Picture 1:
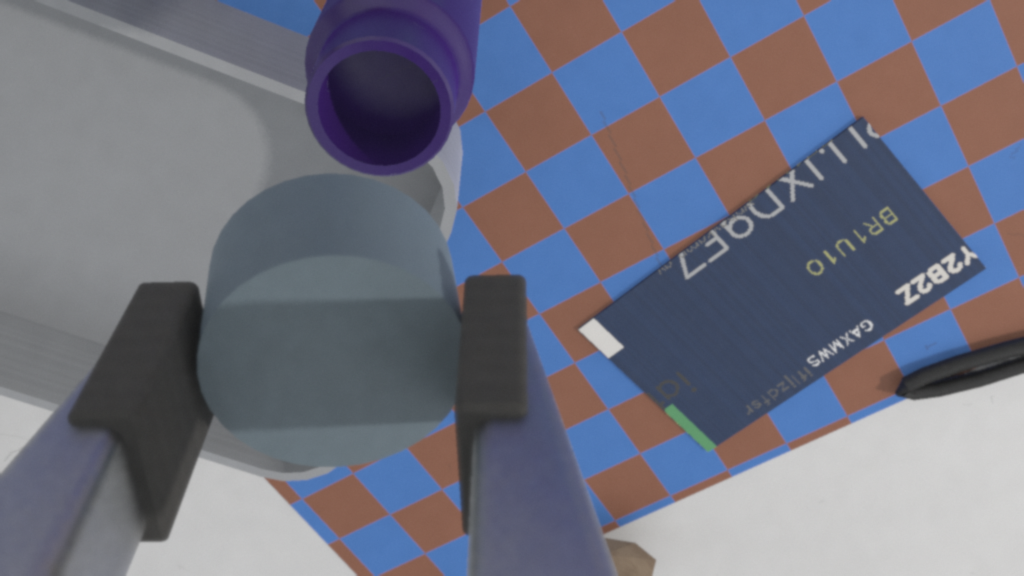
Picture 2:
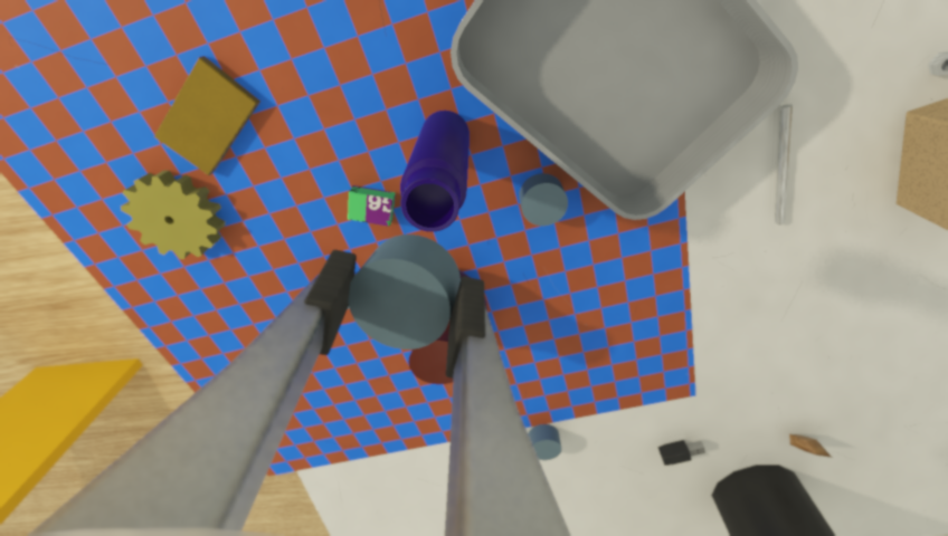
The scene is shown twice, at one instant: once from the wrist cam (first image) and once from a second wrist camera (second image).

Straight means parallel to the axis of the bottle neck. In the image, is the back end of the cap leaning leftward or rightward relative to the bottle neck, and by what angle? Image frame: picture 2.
Leftward, 8°
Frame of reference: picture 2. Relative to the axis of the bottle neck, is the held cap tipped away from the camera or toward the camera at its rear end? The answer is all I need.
Toward
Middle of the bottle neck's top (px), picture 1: [379, 109]
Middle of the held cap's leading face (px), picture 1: [332, 277]
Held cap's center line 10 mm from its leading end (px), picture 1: [334, 334]
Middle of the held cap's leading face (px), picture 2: [414, 277]
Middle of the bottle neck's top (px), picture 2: [430, 206]
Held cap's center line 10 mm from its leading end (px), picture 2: [404, 295]
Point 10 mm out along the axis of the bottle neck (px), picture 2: [427, 218]
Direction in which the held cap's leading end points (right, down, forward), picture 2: [0.13, -0.44, 0.89]
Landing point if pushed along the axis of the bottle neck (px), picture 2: [429, 206]
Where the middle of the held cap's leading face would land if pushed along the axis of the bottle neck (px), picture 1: [379, 108]
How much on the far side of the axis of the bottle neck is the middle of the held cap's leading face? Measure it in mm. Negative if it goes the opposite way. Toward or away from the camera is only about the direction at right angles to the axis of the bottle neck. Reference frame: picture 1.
0
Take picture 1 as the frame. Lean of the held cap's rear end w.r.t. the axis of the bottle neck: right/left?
Right
